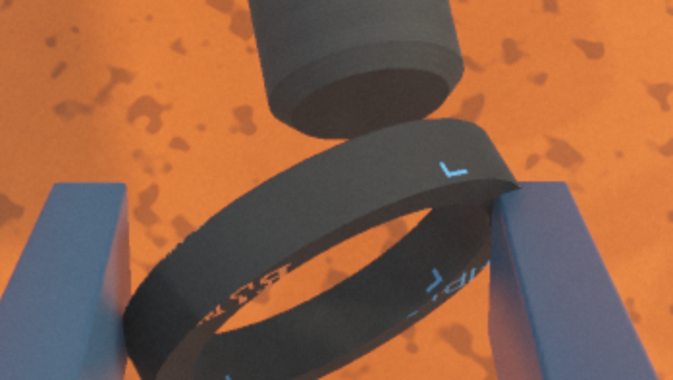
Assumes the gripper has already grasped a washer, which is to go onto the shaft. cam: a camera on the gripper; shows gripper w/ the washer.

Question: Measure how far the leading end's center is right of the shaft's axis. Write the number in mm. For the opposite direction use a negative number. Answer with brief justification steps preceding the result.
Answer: Leading end at (307, 242), shaft at (370, 105)
Gap along the axis ≈ 16.0 mm
Pushed straight on, it lands at (277, 91)
Its miss has a component of 88.2 px left
Scale that way ≈ 10.07 px/mm
Offset = 88.2 / 10.07 = 8.8 mm
=> -8.8
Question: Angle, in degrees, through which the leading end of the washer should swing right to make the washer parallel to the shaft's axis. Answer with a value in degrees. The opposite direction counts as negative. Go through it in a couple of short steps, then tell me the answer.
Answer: Leading end at (307, 242)
10 mm back along its center line: (358, 331)
If it were straight, that would be at (327, 342)
The difference has a component of 32.8 px right
At about 10.83 px/mm, that's 32.8 / 10.83 = 3.0 mm
Its rear end leans asin(3.0 / 10) = 17° that way, so its leading end points left
=> +17
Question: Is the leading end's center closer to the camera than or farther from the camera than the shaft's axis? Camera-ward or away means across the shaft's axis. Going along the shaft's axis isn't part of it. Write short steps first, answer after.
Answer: Leading end at (307, 242), shaft at (370, 105)
Gap along the axis ≈ 16.0 mm
Pushed straight on, it lands at (277, 91)
Its miss has a component of 32.9 px closer to the camera
Scale that way ≈ 4.13 px/mm
Offset = 32.9 / 4.13 = 8.0 mm
=> Closer
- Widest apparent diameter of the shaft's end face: 161 px
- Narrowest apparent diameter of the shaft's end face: 65 px
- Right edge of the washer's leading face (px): (488, 144)
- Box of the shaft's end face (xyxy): [291, 68, 449, 140]
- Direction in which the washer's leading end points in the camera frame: [-0.47, -0.81, 0.35]
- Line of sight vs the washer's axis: 71°
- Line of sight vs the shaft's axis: 66°
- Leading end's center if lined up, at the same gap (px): (402, 251)
